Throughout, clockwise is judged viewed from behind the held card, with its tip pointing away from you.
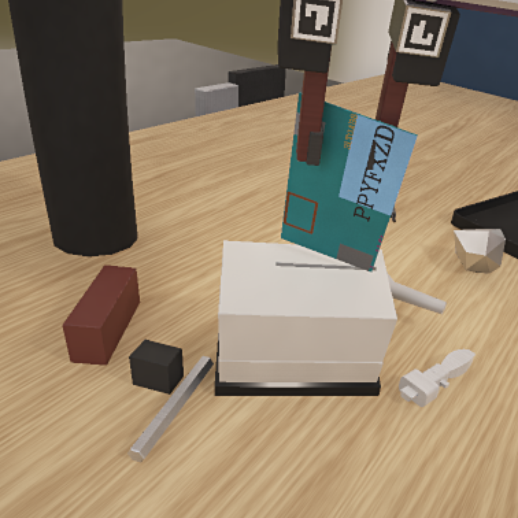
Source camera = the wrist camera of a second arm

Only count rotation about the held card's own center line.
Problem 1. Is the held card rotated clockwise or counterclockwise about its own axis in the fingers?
clockwise
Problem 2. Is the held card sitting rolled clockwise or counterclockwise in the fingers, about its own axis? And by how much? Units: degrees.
clockwise, 23.6 deg
